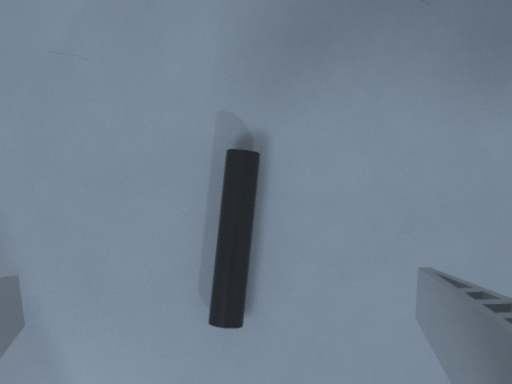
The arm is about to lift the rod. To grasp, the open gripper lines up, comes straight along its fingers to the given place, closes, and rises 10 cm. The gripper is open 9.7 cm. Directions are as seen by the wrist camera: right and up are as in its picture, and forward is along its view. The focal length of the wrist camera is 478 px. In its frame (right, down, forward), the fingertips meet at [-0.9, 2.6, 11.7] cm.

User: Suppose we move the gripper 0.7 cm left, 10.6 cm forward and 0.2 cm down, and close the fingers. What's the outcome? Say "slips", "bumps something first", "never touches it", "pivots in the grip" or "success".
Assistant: success

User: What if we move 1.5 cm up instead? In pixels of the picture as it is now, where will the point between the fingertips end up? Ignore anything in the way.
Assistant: [218, 237]
